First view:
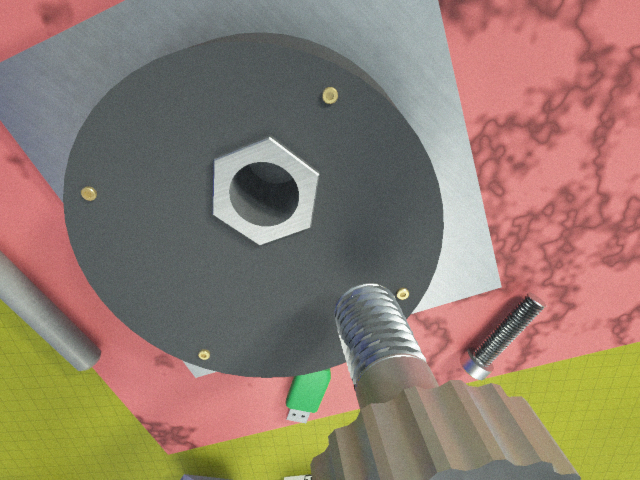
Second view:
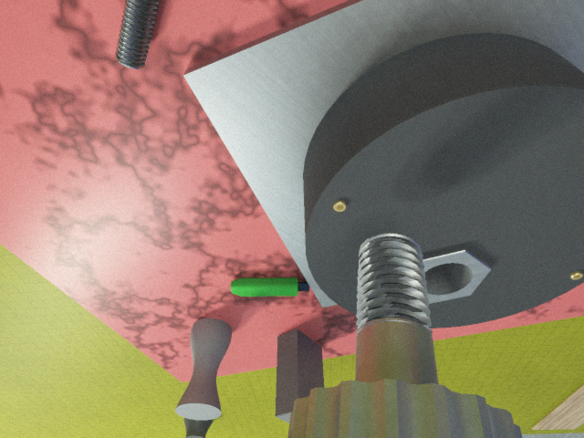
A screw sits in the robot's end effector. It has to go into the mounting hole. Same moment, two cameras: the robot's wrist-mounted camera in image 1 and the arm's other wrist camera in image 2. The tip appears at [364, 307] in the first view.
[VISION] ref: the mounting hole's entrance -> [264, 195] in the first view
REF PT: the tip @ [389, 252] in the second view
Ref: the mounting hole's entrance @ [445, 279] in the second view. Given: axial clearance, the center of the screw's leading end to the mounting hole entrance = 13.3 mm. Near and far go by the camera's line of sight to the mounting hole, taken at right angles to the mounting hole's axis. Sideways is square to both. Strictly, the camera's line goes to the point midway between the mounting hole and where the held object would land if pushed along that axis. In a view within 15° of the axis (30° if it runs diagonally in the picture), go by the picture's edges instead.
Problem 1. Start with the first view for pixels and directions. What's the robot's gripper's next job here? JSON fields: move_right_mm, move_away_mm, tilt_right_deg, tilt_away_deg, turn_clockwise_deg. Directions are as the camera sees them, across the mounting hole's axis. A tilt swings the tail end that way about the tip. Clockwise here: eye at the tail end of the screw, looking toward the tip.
{"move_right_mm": -31.1, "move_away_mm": -31.1, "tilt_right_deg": -8, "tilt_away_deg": 1, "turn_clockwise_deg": 0}
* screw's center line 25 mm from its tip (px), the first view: [387, 367]
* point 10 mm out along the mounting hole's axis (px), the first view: [260, 209]
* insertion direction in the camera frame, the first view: [0.00, -0.49, 0.87]
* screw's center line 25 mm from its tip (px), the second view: [392, 321]
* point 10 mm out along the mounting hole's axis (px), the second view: [452, 300]
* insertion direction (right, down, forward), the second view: [0.00, -0.69, 0.72]
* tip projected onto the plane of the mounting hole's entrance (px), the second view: [382, 223]
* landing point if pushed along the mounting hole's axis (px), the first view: [360, 282]

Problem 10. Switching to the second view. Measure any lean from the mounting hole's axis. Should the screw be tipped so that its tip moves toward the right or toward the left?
Its tip should move toward the left.
